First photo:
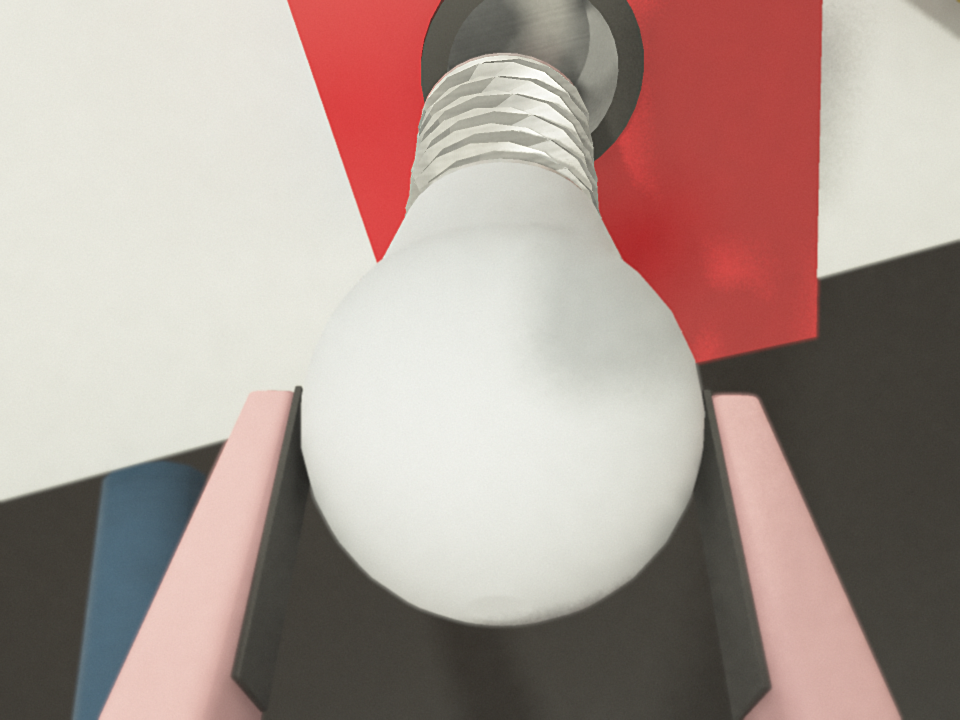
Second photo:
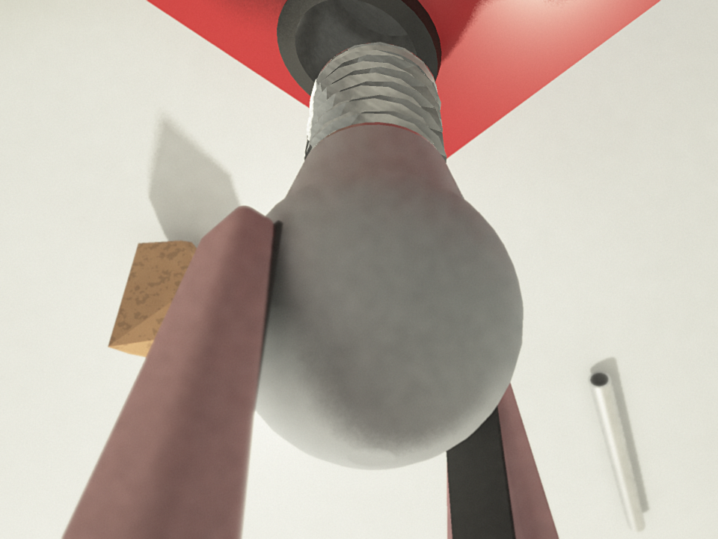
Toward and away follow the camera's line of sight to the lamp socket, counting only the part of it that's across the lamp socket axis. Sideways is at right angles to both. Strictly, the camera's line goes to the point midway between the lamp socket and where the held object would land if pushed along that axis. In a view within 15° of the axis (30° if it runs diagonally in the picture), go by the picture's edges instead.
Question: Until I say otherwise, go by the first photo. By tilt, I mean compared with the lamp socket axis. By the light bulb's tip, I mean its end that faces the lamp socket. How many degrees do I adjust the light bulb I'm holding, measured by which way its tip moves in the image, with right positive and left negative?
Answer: -10°
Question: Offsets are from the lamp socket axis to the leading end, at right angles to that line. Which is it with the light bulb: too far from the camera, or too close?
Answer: Too far from the camera, 2.7 mm.
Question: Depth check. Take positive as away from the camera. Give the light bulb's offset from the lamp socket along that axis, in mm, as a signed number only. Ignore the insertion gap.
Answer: +2.7
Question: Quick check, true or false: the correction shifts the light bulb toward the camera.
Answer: True
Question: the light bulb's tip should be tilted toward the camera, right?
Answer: no
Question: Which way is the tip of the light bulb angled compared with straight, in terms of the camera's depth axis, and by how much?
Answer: Toward the camera, 15°
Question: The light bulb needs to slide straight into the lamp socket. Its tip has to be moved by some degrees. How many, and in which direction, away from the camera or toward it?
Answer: 15 degrees, away from the camera.
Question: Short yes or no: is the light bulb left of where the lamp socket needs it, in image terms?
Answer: Yes
